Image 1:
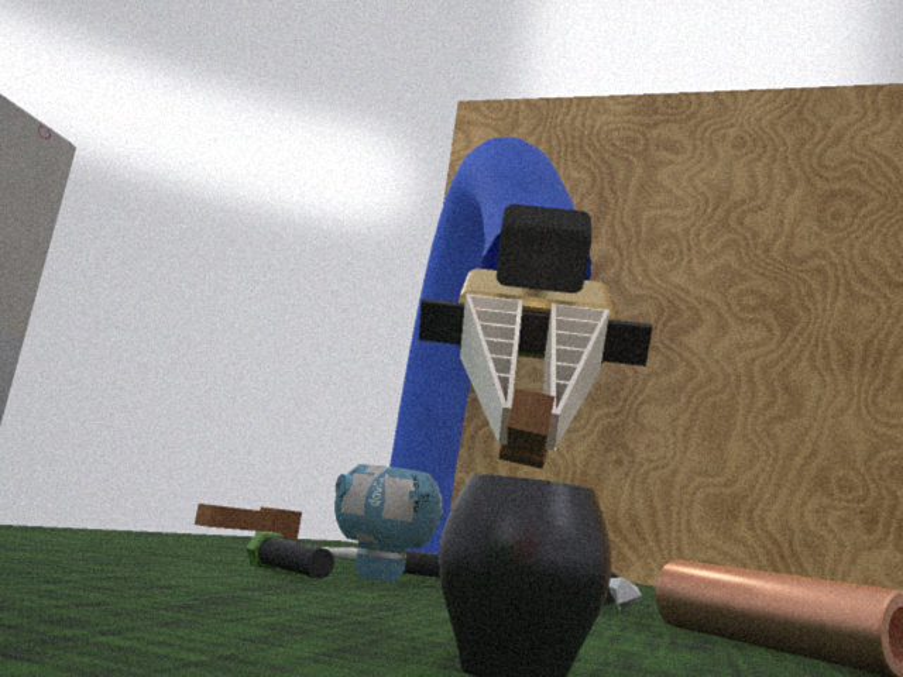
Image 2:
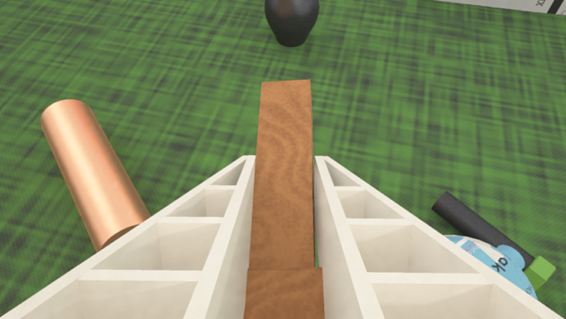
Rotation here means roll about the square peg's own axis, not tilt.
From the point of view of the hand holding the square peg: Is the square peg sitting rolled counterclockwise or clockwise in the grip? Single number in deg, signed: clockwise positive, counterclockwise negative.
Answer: -6
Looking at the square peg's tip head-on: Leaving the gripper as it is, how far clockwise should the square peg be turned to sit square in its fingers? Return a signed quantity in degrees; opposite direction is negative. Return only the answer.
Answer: -6
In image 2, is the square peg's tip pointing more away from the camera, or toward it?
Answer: away
